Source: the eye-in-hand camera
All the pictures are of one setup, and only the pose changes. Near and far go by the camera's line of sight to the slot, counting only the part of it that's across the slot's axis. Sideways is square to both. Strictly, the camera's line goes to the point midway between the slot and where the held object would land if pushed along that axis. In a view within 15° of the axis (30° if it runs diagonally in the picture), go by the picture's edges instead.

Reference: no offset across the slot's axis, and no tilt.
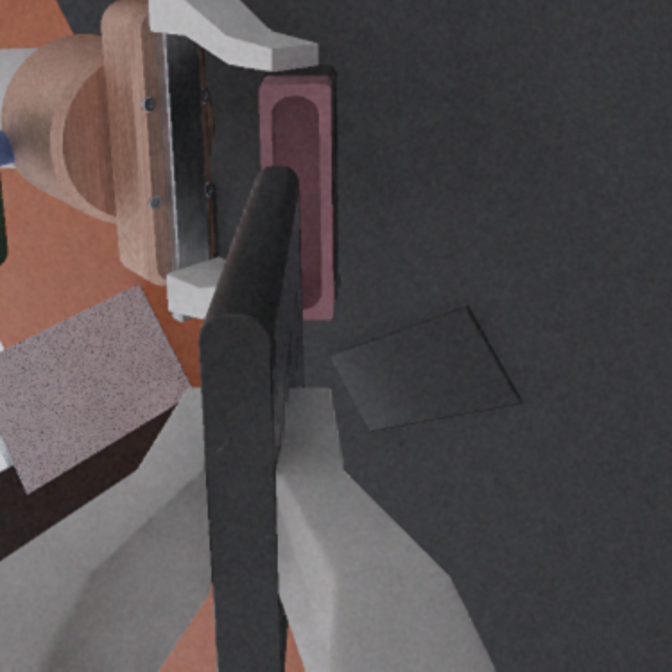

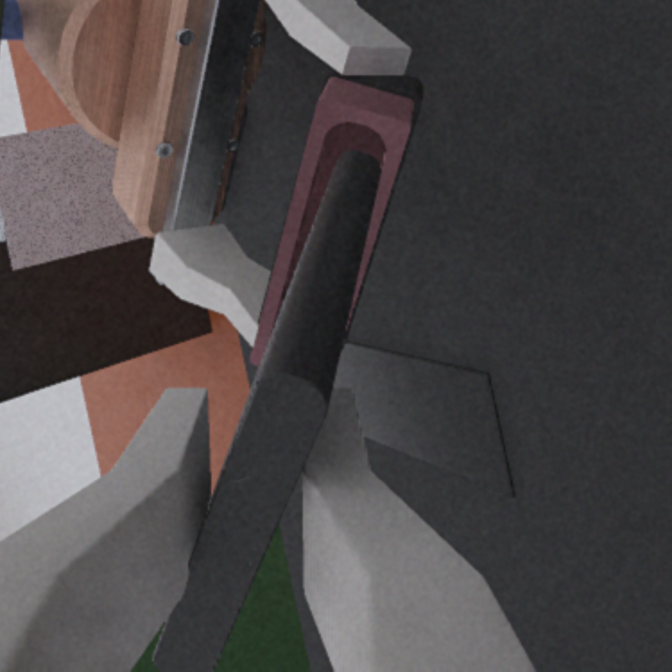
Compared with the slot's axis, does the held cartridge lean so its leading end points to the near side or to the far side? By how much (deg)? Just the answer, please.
0°

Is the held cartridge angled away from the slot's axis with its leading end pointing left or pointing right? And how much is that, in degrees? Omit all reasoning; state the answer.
0°

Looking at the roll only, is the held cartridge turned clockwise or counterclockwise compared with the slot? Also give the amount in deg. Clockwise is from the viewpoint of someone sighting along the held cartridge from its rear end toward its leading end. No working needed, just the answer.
clockwise, 5°

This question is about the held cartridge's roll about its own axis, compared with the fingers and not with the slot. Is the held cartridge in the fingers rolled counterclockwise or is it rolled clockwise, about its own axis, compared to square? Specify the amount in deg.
clockwise, 20°

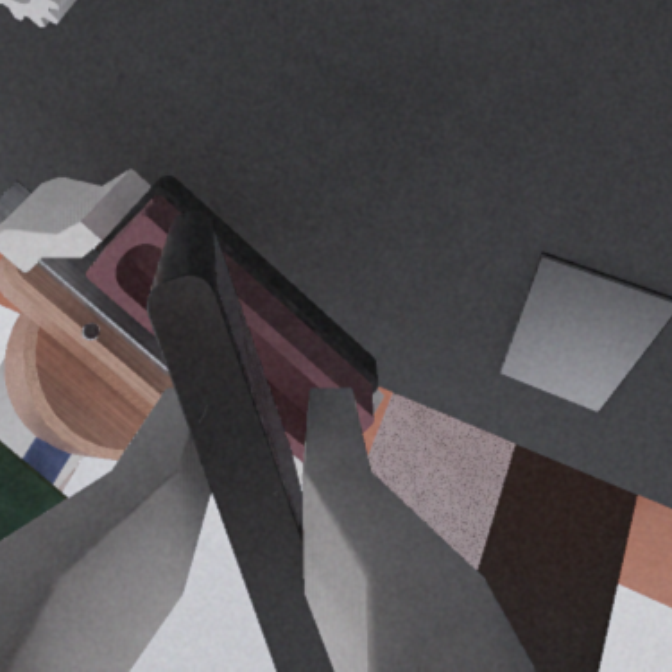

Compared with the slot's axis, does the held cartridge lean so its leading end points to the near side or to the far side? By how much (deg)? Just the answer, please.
far side, 14°

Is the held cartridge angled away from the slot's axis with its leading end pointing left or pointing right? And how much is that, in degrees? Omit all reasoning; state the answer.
left, 6°

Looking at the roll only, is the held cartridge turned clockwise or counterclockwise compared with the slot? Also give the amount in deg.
clockwise, 28°

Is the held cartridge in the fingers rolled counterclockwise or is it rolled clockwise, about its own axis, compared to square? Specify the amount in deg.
counterclockwise, 18°

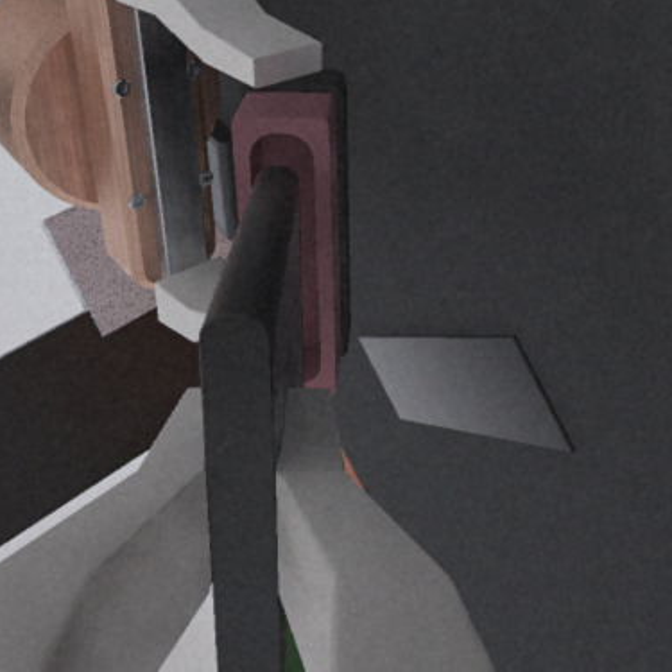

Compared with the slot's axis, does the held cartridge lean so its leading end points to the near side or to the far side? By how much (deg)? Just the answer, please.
far side, 12°

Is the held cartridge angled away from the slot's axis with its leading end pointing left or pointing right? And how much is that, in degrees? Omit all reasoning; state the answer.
left, 2°

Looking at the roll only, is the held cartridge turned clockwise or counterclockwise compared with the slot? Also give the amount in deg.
0°

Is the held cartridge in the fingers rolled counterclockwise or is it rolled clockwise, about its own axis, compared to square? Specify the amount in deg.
0°

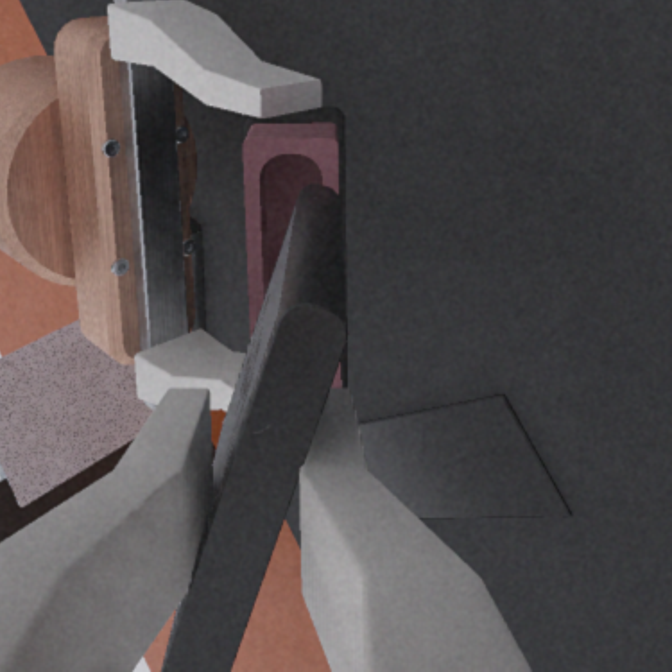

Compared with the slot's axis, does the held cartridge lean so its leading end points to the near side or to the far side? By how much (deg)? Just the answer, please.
far side, 4°

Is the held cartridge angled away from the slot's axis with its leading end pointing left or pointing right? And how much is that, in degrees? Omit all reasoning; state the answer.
0°

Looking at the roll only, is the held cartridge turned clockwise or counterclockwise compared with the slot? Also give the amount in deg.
clockwise, 19°

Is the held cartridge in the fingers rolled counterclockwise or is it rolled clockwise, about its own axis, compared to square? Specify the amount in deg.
clockwise, 19°

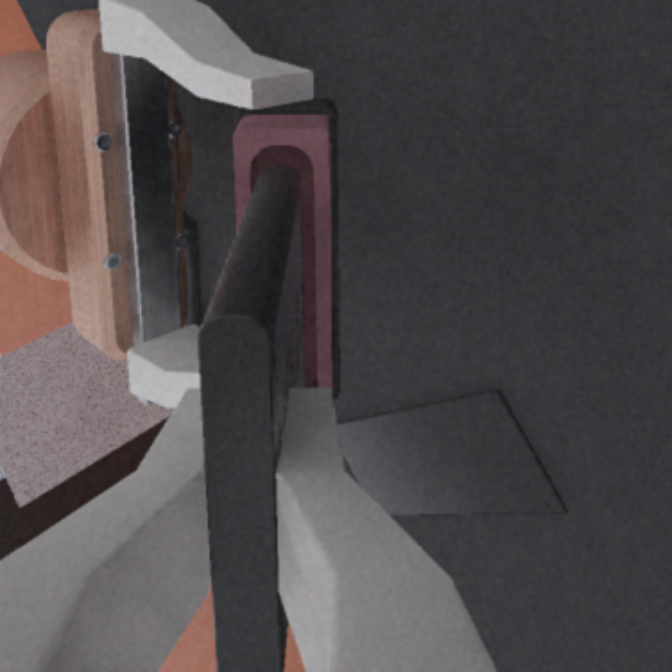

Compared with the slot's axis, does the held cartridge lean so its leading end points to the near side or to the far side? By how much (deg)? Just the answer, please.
0°

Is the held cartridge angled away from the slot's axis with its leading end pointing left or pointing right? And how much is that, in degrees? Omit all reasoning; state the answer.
0°

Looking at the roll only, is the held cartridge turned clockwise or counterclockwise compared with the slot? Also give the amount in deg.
0°

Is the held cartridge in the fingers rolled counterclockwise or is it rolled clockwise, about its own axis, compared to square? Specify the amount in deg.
0°

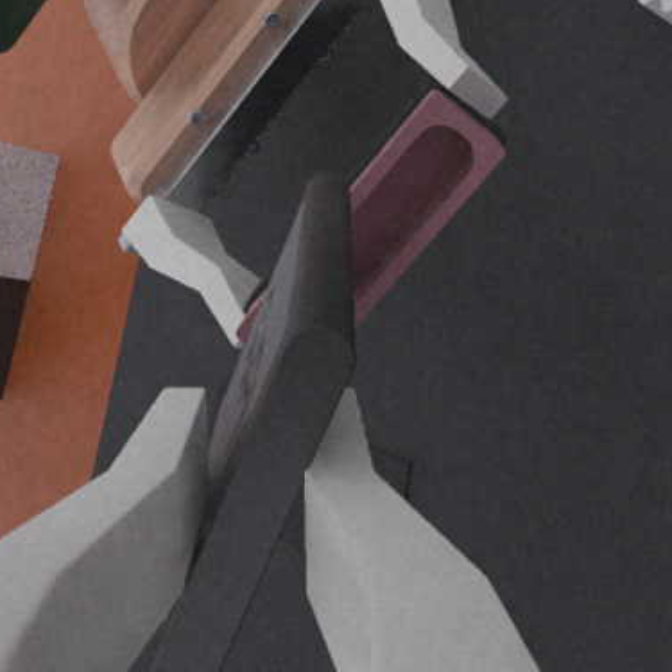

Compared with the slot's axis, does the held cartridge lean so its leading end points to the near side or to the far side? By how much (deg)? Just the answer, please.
near side, 3°

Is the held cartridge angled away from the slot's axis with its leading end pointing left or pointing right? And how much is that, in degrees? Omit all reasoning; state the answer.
left, 8°

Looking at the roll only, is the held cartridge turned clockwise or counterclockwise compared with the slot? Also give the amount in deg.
counterclockwise, 17°

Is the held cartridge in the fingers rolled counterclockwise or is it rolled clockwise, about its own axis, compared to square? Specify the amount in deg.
clockwise, 22°

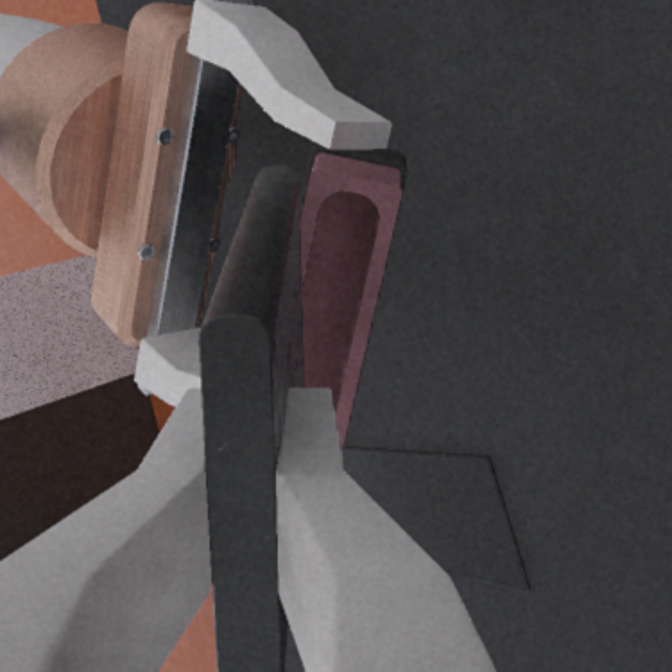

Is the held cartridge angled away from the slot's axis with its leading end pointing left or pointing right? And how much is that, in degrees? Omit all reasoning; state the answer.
left, 3°

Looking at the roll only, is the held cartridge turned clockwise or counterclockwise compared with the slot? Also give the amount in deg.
counterclockwise, 12°

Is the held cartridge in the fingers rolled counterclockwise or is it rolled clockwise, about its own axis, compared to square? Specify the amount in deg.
0°
